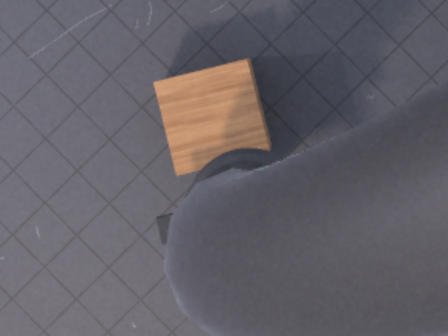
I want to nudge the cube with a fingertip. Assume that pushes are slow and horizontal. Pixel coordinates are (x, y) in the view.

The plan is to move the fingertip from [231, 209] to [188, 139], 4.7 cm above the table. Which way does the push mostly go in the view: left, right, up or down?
up

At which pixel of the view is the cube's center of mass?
[214, 114]

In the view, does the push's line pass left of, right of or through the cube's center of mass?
Left of it

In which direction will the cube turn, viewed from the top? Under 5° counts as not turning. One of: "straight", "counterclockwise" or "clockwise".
clockwise
